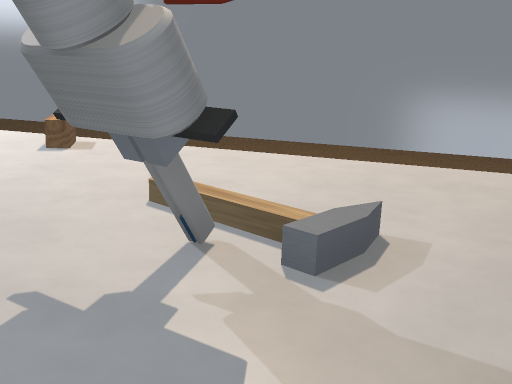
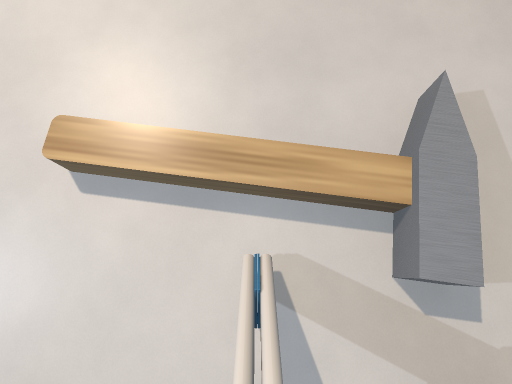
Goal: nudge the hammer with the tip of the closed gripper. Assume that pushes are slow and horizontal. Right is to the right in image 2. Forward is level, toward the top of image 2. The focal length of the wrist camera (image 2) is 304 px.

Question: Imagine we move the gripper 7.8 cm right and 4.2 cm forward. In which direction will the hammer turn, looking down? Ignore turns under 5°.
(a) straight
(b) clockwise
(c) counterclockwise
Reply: b
